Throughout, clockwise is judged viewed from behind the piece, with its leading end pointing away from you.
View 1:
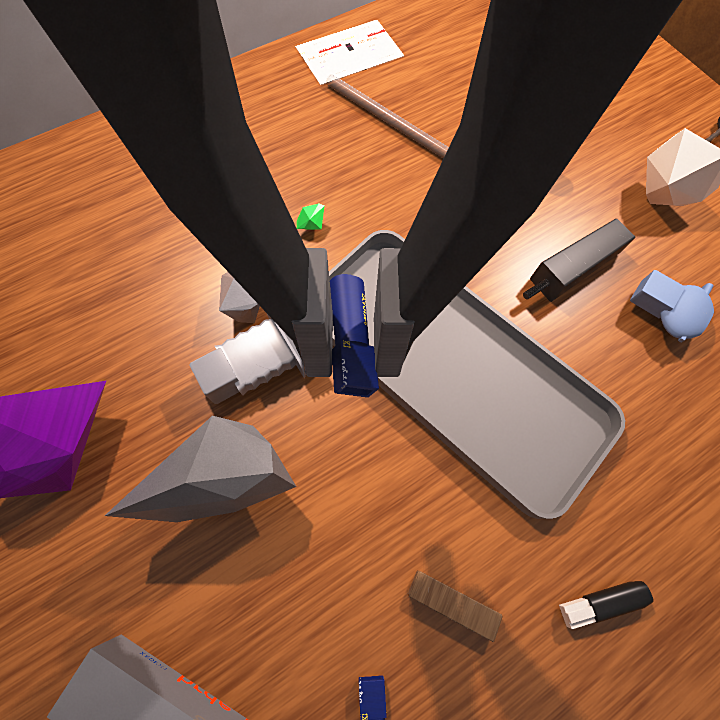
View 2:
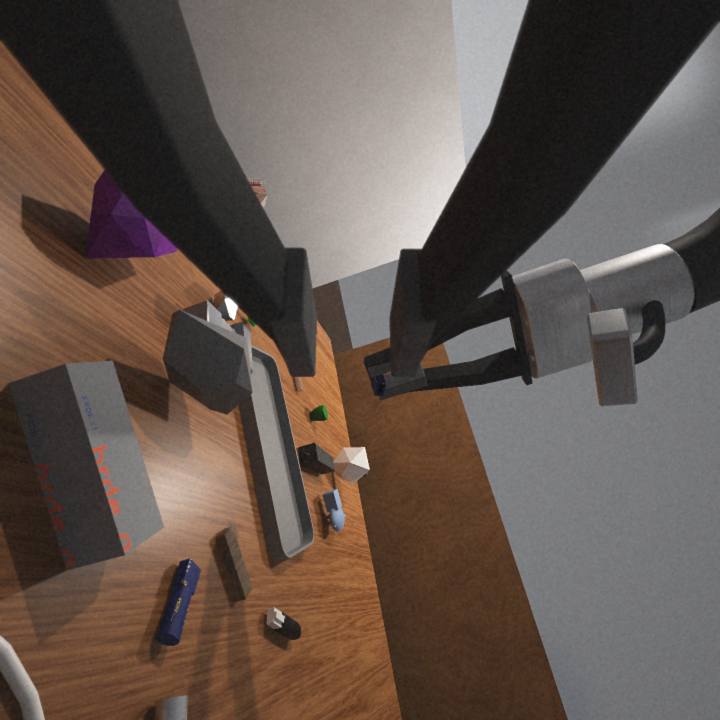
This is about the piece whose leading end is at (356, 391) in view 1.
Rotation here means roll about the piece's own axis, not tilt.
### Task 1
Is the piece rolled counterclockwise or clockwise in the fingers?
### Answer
Counterclockwise
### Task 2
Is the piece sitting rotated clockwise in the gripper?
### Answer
No
